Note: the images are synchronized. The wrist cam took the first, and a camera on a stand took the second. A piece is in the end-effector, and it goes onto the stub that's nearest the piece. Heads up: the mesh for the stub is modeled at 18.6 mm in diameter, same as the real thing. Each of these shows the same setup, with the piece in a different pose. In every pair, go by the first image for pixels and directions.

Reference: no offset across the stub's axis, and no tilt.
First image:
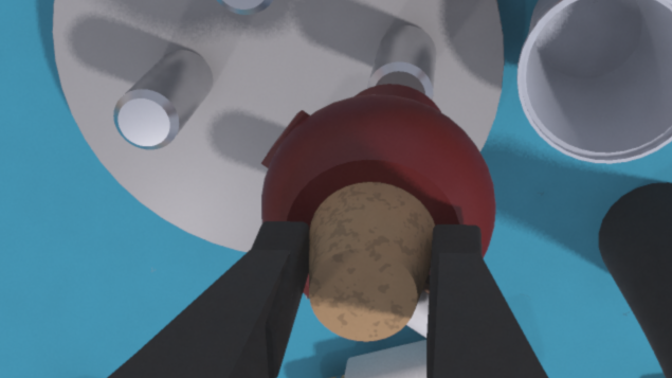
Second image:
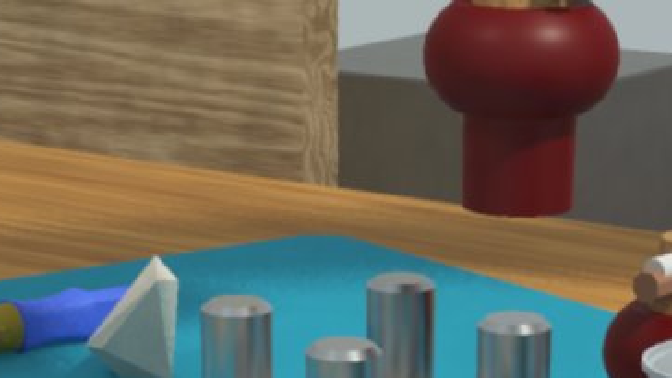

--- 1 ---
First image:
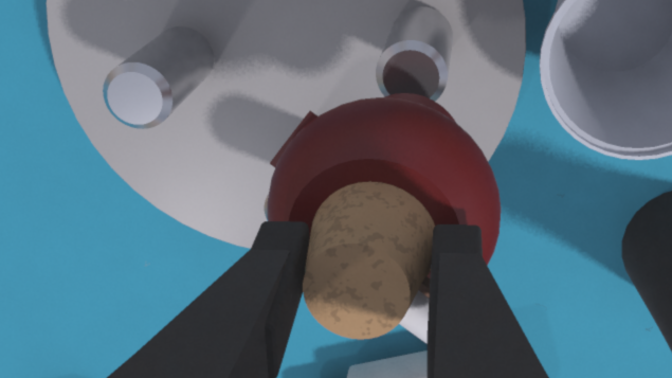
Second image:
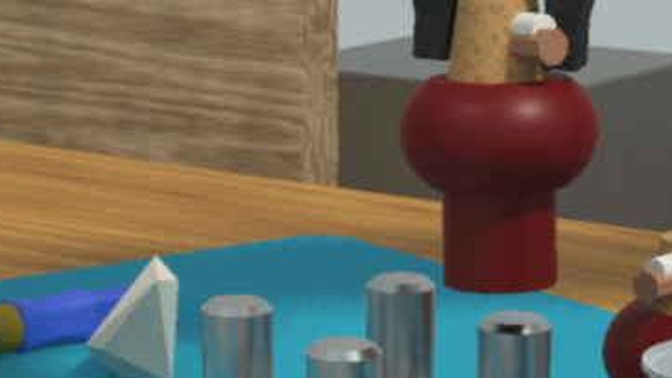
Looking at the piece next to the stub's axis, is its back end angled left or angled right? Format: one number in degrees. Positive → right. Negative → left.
-2.4

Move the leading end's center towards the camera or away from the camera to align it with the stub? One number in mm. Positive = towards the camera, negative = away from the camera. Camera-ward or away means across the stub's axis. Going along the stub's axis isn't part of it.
14

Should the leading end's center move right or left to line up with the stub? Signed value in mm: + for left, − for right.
3
